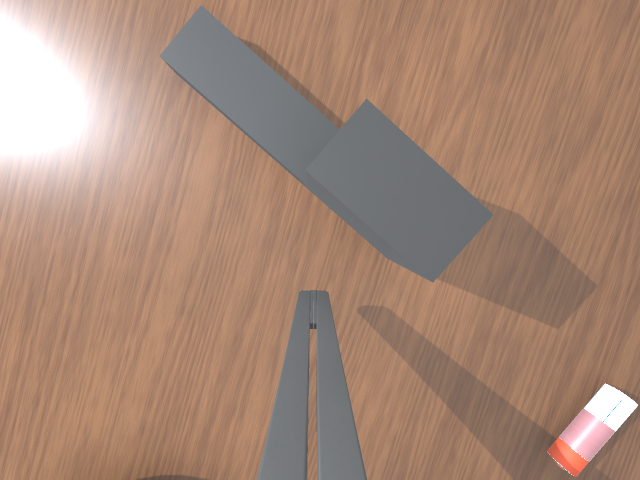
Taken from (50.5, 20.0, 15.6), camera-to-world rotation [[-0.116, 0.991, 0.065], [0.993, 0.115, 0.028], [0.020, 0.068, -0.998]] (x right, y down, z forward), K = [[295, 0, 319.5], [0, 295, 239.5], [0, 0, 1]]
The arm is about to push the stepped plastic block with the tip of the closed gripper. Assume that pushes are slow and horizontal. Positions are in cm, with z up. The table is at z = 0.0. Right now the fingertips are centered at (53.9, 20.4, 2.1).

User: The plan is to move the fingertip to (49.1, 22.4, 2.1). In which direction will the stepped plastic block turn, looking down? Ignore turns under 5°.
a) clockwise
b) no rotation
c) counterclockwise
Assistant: c
